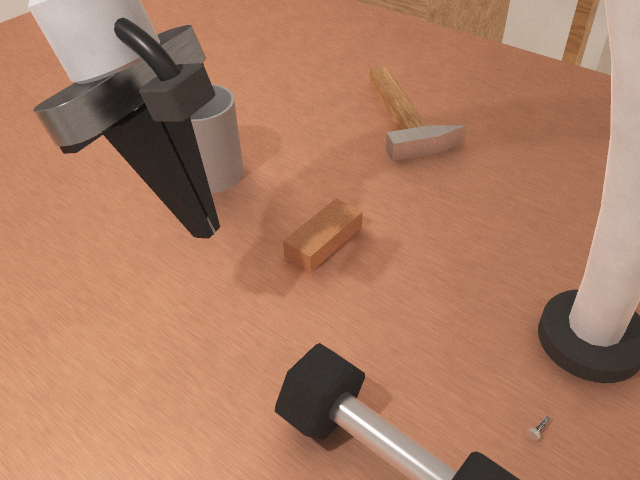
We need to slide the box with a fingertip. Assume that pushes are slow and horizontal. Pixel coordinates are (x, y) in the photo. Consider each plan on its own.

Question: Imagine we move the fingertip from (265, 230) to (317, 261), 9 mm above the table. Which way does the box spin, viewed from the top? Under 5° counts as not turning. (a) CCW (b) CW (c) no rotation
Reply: a

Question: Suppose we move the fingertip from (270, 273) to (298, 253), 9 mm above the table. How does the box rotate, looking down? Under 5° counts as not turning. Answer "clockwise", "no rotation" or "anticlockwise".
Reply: no rotation

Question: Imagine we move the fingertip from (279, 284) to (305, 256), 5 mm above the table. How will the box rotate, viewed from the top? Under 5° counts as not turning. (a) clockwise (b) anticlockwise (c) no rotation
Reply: c

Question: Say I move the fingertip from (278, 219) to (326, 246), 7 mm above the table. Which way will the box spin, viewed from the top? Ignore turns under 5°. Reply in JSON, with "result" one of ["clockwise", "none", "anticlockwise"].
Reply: {"result": "anticlockwise"}

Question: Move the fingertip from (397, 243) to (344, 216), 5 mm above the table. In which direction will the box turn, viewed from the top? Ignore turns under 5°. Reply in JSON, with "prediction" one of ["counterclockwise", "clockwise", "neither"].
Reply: {"prediction": "counterclockwise"}

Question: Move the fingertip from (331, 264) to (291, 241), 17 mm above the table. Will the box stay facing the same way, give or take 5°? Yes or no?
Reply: No

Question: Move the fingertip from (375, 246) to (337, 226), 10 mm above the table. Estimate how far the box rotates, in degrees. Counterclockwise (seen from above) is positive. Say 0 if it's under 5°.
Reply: 32

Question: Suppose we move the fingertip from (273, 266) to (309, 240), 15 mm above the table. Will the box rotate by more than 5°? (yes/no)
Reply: no
